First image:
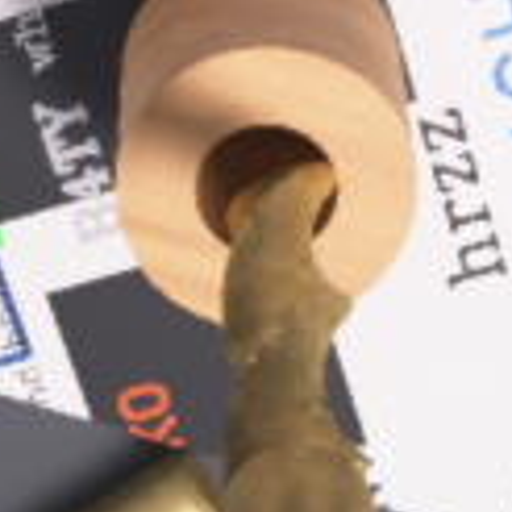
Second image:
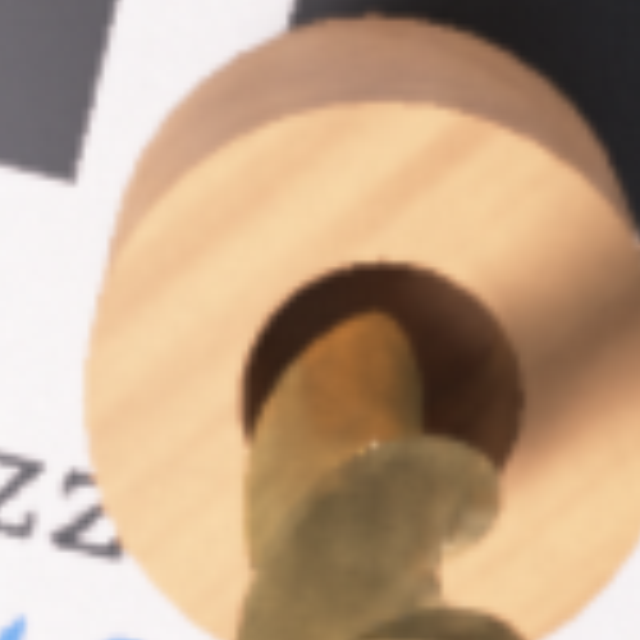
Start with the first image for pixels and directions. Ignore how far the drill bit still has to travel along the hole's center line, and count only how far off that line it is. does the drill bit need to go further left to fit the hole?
yes

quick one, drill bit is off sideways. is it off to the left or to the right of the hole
to the right
